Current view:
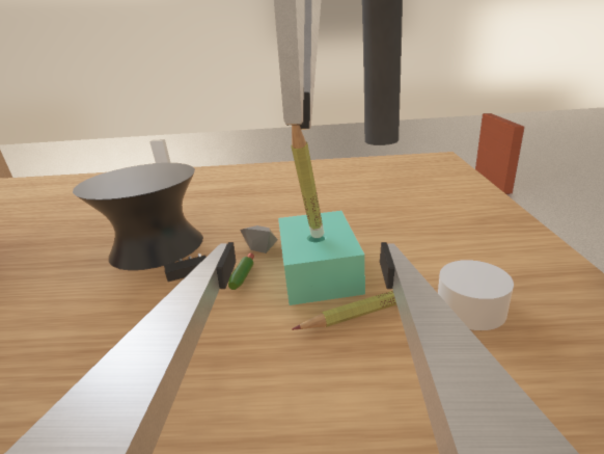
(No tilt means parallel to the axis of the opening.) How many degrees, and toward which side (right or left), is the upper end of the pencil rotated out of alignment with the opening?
5° to the left

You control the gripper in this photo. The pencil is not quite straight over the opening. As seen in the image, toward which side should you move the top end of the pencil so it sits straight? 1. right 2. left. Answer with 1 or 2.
1

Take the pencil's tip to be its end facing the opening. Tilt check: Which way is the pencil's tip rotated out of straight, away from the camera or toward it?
The tip is rotated 21° away from the camera.

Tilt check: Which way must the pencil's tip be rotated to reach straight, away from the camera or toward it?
The tip must be rotated 21° toward the camera.

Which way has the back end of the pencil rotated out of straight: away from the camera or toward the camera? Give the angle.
Toward the camera, 21°
